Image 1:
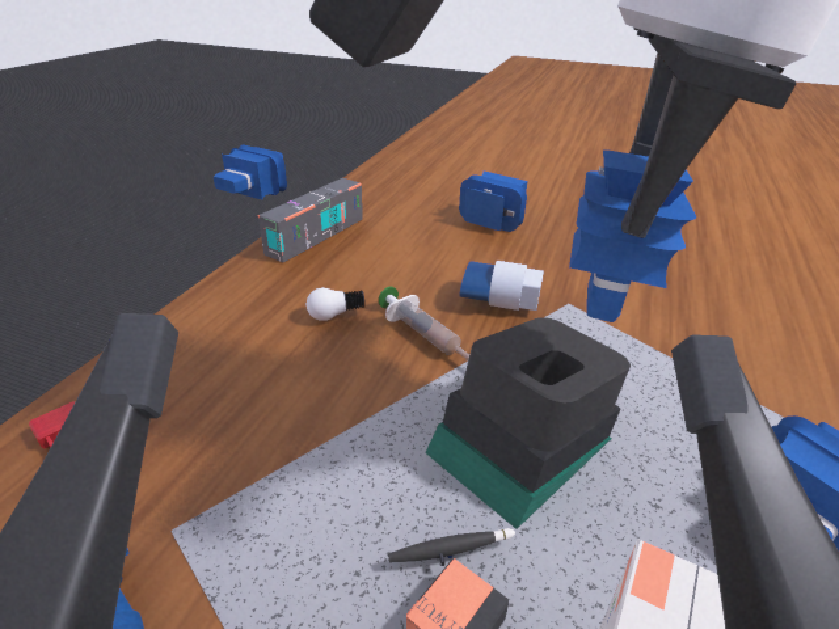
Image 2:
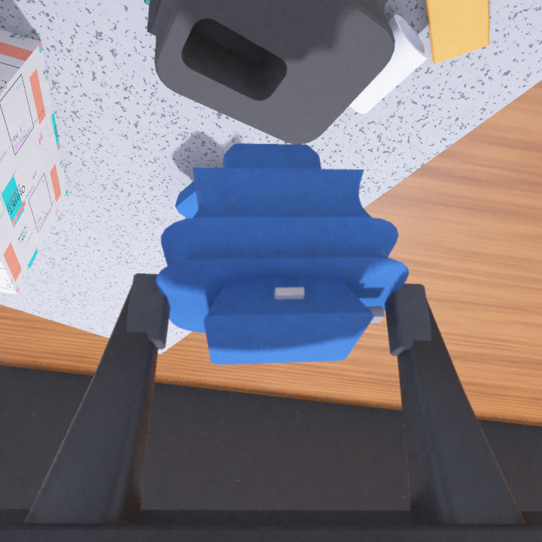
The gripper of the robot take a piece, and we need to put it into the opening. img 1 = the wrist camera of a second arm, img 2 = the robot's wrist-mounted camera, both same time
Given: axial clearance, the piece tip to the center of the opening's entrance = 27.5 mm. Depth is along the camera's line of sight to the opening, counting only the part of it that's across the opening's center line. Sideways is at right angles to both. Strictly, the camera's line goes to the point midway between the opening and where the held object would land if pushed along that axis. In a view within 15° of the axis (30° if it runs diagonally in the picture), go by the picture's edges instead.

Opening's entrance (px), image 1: (552, 366)
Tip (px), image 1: (600, 307)
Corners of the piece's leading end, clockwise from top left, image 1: (587, 292), (614, 298), (615, 323), (586, 316)
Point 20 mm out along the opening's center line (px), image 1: (566, 324)
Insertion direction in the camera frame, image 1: [-0.17, 0.88, 0.44]
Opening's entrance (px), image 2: (235, 63)
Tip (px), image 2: (270, 158)
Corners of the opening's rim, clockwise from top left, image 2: (200, 11), (293, 65), (264, 105), (176, 61)
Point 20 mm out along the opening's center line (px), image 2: (240, 109)
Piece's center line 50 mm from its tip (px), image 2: (282, 313)
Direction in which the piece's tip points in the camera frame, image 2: [-0.06, -0.85, 0.52]
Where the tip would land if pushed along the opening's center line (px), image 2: (262, 95)
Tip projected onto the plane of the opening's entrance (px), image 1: (580, 364)

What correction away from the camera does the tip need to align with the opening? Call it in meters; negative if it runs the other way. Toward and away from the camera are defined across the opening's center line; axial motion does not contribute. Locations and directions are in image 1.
-0.010

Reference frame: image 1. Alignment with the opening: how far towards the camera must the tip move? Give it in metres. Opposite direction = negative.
0.010

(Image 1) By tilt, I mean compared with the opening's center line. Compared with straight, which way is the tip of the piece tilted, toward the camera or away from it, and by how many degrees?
Away from the camera, 3°

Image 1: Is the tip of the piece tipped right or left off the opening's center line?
Right

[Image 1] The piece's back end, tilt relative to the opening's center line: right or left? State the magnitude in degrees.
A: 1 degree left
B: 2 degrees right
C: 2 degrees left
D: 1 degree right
C

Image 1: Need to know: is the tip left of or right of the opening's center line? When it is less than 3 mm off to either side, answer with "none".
Right

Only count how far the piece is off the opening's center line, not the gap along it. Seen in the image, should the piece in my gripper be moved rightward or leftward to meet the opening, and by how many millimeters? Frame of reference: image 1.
Leftward, 10 mm

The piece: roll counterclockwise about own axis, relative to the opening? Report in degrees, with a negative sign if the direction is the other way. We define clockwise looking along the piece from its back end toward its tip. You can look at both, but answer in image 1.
30

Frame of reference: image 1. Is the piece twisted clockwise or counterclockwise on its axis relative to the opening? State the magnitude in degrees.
Counterclockwise, 30 degrees

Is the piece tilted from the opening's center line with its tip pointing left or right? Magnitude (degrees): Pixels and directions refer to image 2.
Right, 2 degrees
